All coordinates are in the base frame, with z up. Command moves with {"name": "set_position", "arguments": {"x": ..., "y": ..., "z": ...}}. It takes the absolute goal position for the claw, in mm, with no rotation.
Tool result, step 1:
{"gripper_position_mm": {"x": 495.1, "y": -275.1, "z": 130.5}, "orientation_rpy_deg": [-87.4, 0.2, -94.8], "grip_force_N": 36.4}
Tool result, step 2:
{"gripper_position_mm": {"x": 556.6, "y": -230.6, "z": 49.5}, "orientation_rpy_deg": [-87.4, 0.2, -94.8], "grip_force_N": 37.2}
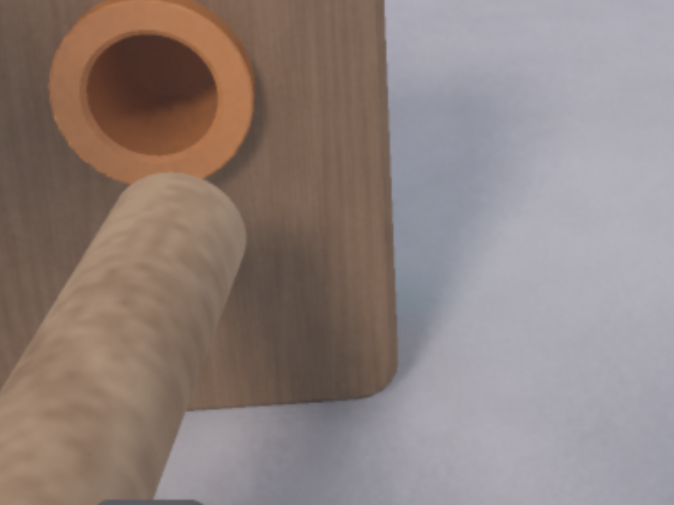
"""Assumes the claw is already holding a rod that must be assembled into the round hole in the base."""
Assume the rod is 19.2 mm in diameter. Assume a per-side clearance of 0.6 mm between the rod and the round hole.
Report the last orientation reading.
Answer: [-87.4, 0.2, -94.8]
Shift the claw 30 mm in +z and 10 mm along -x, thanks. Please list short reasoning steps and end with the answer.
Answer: Now at {"x": 556.6, "y": -230.6, "z": 49.5}
Move by {"x": -10.0, "y": 0.0, "z": 30.0}
x: 556.6 - 10.0 = 546.6
y: -230.6 + 0.0 = -230.6
z: 49.5 + 30.0 = 79.5
Final answer: {"name": "set_position", "arguments": {"x": 546.6, "y": -230.6, "z": 79.5}}
